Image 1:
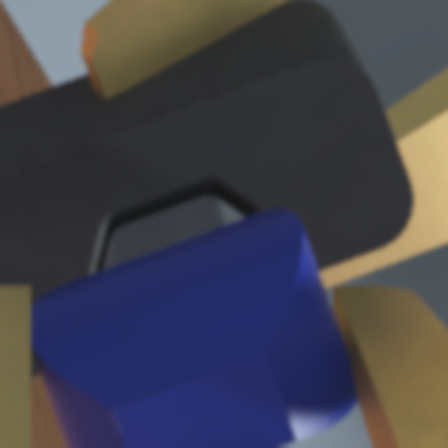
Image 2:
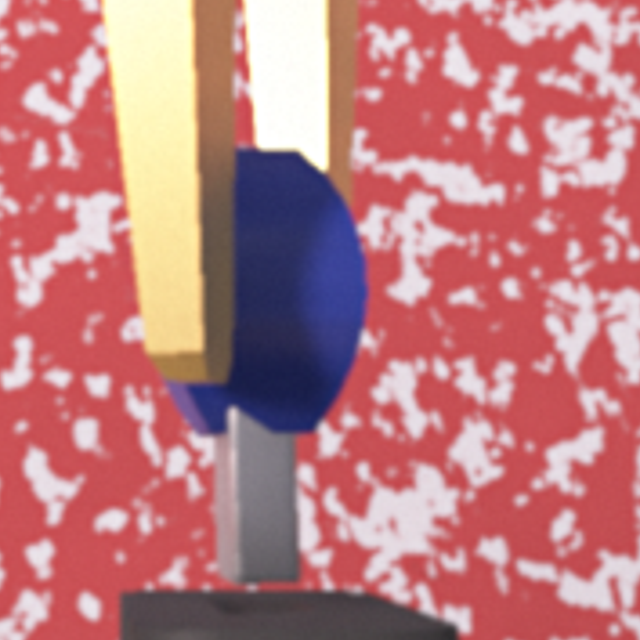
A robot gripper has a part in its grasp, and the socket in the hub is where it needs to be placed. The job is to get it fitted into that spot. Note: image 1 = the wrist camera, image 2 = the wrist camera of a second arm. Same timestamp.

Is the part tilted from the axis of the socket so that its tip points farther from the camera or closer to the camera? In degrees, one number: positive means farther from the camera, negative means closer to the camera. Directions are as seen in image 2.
0
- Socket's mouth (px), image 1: (169, 224)
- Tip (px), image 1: (170, 233)
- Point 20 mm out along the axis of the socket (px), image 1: (187, 325)
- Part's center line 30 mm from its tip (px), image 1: (200, 400)
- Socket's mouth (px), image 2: (261, 605)
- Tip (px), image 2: (260, 580)
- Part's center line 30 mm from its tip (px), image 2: (245, 203)
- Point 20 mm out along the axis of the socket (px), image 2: (251, 346)
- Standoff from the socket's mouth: 1.9 mm
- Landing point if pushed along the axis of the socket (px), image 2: (261, 605)
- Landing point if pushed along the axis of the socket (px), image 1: (169, 225)
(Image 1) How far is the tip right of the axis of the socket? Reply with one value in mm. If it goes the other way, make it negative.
0.0
